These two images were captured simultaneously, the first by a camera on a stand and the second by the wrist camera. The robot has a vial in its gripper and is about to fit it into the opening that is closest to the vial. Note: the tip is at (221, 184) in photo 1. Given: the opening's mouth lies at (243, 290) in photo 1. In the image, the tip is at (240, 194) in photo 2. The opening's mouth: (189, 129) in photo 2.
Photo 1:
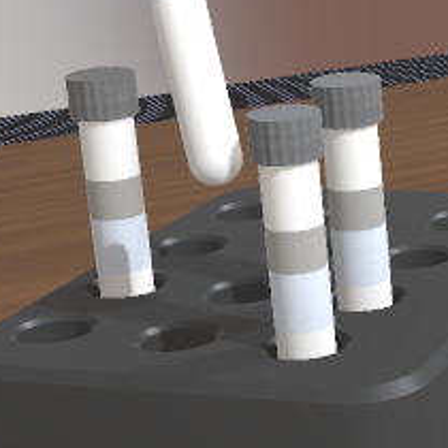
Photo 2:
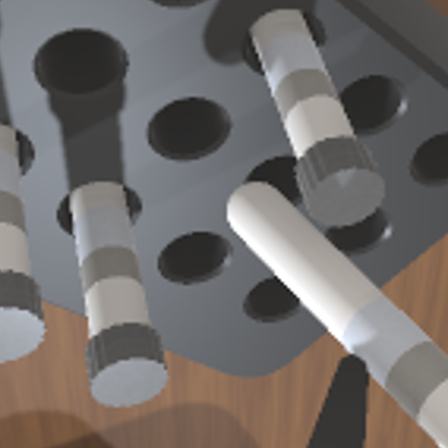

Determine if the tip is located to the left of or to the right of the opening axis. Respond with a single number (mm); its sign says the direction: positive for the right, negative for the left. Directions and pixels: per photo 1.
-1.6

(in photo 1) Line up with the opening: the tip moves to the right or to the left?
right

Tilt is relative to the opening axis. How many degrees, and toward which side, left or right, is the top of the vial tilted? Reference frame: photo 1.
7.0 degrees, left

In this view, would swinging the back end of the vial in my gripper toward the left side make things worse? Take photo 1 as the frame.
Yes

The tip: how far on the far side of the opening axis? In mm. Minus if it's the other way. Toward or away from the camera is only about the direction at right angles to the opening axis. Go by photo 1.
+4.3

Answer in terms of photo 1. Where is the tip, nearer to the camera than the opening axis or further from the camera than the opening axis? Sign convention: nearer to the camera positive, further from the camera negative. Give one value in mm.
-4.3

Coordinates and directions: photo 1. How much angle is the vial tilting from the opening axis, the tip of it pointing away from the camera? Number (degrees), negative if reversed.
-19.7

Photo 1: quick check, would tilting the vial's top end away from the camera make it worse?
yes
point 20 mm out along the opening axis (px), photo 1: (230, 169)
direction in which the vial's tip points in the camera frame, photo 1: [0.24, 0.97, -0.02]
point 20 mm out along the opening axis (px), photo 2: (213, 217)
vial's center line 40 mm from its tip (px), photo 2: (413, 369)
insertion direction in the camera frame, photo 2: [-0.34, -0.64, 0.69]
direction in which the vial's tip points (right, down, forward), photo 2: [-0.65, -0.53, 0.55]
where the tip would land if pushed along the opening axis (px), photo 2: (218, 123)
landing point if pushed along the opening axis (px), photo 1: (232, 283)

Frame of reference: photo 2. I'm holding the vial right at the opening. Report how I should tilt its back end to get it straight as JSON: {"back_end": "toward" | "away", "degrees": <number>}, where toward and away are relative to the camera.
{"back_end": "toward", "degrees": 2.3}

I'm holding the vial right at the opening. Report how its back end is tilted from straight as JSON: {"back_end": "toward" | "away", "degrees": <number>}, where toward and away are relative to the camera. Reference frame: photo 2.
{"back_end": "away", "degrees": 2.3}
